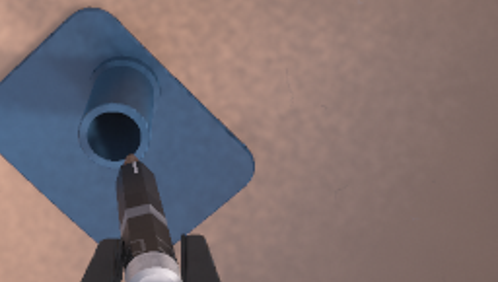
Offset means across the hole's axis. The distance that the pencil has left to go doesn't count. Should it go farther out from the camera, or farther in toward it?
Farther in toward the camera, 4.5 mm.

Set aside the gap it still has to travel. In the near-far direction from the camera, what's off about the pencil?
It's too far from the camera.

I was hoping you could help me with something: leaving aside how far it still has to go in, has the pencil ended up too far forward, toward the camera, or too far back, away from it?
back

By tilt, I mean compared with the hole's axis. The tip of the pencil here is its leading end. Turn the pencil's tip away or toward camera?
toward

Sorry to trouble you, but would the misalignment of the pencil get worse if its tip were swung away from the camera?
Yes

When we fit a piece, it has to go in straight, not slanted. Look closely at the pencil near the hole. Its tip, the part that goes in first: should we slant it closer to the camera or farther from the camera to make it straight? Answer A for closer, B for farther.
A

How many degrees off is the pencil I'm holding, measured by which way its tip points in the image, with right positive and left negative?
-5°

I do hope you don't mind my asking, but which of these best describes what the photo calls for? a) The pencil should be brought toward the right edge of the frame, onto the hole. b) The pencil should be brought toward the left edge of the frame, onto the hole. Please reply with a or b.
b

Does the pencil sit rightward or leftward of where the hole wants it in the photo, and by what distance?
Rightward, 5.7 mm
